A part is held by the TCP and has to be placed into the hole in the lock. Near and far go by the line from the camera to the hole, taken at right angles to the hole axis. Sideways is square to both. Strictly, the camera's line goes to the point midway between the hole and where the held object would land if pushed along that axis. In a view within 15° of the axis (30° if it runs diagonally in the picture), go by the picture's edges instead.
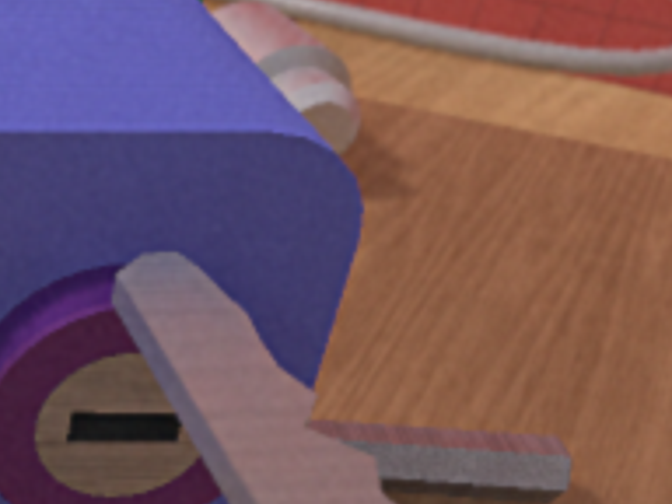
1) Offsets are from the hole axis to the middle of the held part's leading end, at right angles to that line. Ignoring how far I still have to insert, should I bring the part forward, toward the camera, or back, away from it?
I should bring it back.
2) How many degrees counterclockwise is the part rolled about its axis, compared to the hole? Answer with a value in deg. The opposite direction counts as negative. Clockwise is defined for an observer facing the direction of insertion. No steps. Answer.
0.8
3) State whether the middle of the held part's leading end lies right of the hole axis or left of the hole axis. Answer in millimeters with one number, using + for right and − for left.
7
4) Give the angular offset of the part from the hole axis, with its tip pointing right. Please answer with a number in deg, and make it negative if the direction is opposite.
-3.6
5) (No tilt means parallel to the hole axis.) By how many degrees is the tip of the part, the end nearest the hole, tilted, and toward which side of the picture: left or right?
3.6° to the left
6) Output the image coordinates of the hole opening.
(124, 427)
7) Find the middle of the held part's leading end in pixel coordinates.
(158, 266)
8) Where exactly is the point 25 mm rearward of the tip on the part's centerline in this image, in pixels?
(291, 464)
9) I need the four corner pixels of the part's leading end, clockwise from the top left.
(143, 253), (177, 252), (171, 279), (138, 280)
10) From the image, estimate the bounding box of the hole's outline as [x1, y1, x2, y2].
[65, 411, 184, 443]
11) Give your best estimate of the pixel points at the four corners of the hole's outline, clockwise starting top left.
(71, 411), (184, 412), (176, 443), (65, 441)
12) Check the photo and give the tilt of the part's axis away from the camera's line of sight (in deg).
34.4 degrees
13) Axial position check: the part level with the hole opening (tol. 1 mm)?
yes
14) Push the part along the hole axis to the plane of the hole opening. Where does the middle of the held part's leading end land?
(157, 265)
